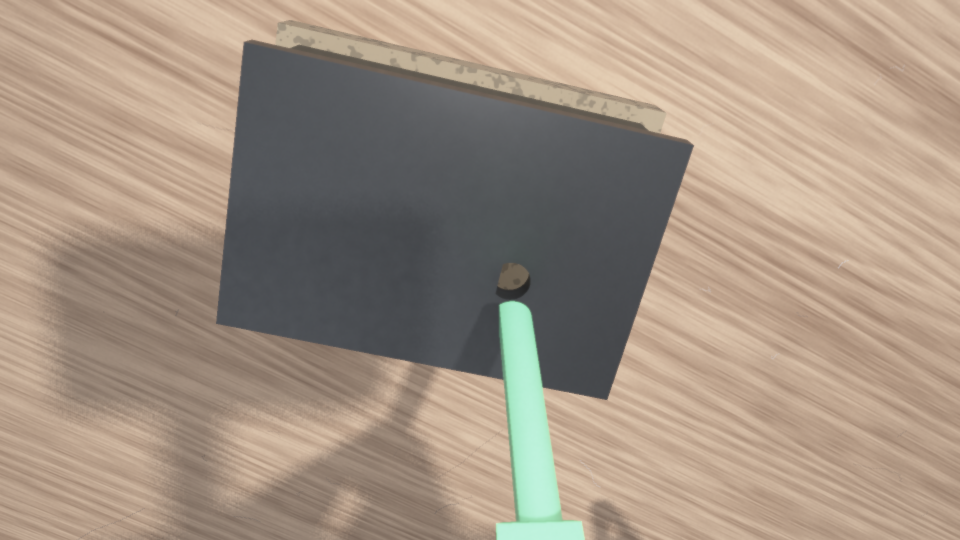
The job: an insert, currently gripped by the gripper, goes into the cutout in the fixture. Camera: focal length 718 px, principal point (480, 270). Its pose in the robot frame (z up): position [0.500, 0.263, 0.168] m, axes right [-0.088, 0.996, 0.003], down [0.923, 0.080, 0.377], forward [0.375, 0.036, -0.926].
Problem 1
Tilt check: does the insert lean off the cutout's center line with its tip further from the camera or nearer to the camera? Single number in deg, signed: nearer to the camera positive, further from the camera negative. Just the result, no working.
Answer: +11.0

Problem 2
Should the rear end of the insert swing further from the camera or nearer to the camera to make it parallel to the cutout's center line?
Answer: nearer

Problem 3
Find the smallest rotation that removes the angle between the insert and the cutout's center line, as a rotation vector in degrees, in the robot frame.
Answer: [3, -11, 0]

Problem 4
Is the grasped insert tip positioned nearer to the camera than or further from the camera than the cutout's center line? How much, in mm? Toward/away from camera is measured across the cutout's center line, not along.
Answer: further, 3.7 mm

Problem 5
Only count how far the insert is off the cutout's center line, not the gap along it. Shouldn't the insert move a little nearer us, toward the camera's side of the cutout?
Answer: Yes

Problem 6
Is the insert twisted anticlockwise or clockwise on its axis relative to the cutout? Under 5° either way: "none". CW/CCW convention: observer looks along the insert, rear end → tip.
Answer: anticlockwise

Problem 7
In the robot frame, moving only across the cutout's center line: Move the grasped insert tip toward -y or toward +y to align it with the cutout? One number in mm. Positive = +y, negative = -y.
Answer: -0.1

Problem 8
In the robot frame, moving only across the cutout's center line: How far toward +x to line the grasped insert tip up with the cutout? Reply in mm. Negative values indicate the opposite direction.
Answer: -3.8

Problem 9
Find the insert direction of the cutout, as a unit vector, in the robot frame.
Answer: [0.00, 0.00, -1.00]
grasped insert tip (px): (511, 318)
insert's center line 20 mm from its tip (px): (519, 391)
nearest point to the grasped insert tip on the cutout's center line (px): (512, 299)
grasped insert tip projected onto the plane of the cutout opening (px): (509, 299)
